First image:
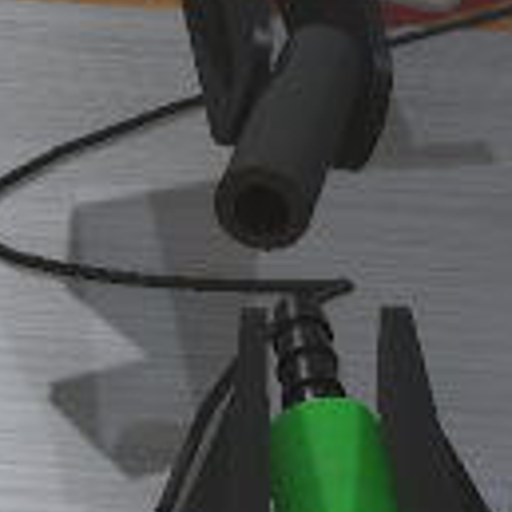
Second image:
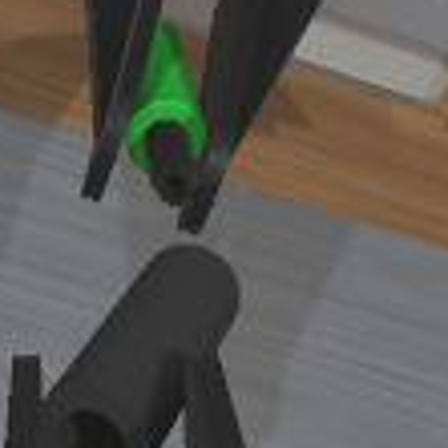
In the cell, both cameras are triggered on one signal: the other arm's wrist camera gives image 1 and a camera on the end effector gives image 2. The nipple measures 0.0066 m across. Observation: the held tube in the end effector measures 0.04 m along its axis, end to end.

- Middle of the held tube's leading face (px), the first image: (261, 210)
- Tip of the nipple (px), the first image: (297, 311)
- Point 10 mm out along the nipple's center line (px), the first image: (286, 254)
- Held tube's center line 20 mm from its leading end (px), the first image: (294, 130)
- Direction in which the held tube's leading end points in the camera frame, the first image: [-0.18, 0.44, -0.88]
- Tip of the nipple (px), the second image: (176, 187)
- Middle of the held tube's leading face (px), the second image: (191, 291)
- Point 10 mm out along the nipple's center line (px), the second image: (182, 215)
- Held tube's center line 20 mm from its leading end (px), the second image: (145, 360)
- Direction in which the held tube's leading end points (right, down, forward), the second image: [0.28, -0.25, 0.93]
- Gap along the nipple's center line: 23.7 mm
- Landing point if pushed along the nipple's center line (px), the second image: (176, 217)
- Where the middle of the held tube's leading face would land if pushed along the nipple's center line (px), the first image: (284, 340)

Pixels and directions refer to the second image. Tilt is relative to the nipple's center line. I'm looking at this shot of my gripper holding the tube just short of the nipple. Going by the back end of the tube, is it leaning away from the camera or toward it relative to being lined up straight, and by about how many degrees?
Toward the camera, 6°

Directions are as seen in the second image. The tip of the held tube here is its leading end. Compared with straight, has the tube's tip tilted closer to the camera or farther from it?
Farther from the camera.

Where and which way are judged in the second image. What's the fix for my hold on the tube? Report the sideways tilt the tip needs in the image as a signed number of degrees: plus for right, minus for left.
-18°

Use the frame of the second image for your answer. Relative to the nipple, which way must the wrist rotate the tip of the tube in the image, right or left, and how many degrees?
Left, 18 degrees

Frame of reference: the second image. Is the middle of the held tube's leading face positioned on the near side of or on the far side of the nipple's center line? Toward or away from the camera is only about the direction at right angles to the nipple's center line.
Far side

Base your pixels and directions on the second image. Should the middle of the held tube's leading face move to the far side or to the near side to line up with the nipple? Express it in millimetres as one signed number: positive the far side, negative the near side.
-4.0
